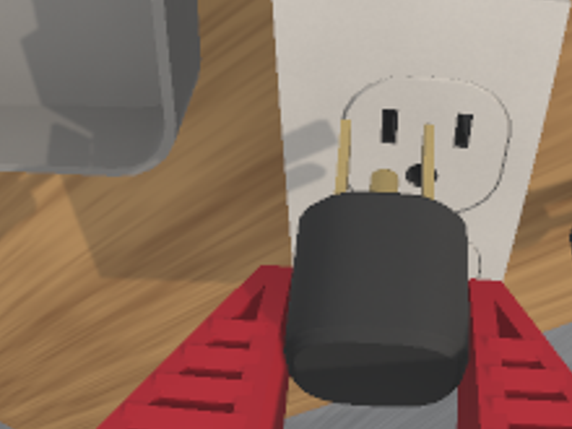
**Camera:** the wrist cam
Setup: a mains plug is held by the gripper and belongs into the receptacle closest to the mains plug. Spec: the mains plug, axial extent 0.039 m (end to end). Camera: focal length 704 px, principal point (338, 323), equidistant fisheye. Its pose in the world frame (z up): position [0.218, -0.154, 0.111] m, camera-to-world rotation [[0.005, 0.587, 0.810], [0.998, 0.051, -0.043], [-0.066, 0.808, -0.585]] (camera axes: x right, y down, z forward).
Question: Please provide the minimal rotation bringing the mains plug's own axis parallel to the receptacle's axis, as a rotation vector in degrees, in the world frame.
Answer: [0, -11, 0]
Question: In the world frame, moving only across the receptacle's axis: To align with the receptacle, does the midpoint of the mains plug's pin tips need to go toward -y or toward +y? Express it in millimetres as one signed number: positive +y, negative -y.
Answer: 7
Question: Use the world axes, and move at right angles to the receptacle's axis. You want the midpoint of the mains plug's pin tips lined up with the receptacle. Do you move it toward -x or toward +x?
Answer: +x
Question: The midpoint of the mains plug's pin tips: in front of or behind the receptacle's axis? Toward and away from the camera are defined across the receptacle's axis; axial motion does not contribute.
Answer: In front
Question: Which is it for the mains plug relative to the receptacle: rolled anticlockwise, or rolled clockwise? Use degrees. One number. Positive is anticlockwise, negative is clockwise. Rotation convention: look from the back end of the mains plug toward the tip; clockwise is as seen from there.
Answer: 0
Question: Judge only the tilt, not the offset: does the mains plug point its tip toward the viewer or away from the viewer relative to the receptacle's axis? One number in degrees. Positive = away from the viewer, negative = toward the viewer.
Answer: -11
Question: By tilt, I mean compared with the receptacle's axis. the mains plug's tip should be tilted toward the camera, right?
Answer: no
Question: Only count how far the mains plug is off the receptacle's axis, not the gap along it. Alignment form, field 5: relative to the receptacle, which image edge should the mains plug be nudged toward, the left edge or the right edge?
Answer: Right edge
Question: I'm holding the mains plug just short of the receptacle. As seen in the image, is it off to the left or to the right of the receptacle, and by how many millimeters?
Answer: To the left, 6 mm
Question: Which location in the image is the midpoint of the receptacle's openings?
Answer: (424, 151)
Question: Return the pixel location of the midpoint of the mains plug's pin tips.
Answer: (385, 153)
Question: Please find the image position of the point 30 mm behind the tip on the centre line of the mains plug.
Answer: (378, 320)
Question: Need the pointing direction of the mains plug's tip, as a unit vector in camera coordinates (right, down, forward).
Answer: [0.07, -0.90, 0.43]
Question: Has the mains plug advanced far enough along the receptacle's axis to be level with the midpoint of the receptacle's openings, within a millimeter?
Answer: No
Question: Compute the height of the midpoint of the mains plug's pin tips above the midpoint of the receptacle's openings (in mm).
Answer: 9 mm
